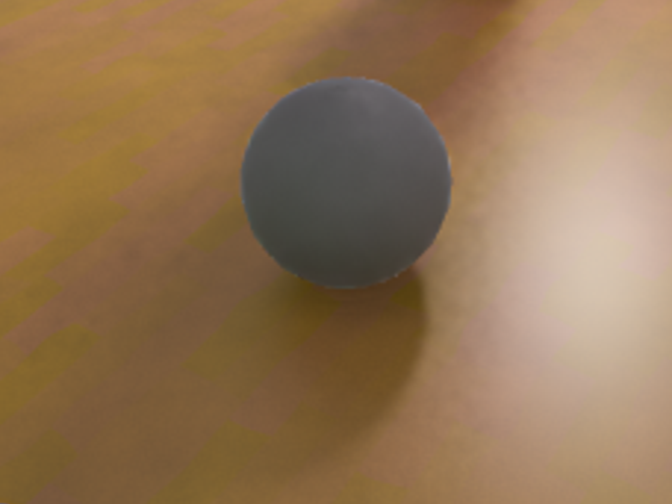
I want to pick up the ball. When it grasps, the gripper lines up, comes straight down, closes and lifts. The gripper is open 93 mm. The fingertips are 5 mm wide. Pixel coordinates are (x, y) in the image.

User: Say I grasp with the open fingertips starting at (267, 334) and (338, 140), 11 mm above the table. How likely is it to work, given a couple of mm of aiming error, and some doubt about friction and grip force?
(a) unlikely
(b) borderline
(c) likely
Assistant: c
